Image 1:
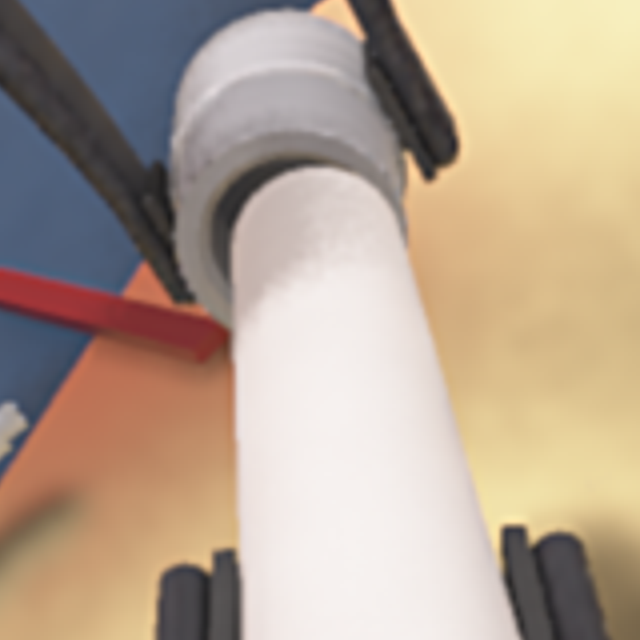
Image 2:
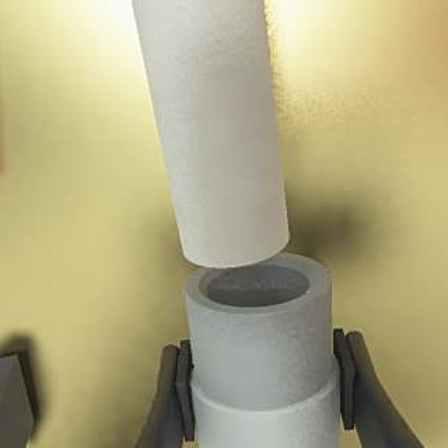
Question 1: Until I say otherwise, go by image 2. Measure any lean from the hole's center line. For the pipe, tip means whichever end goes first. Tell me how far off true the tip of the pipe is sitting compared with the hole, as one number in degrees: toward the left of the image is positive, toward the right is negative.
-3°

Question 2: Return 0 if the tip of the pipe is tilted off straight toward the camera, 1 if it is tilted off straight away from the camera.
1

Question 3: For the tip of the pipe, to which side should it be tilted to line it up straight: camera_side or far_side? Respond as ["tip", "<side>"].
["tip", "camera_side"]

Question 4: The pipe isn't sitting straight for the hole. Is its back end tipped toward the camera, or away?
Toward

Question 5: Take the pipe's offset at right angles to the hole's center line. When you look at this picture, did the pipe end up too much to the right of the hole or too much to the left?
left

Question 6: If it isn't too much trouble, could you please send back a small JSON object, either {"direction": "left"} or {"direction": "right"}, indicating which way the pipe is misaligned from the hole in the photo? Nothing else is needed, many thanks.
{"direction": "left"}
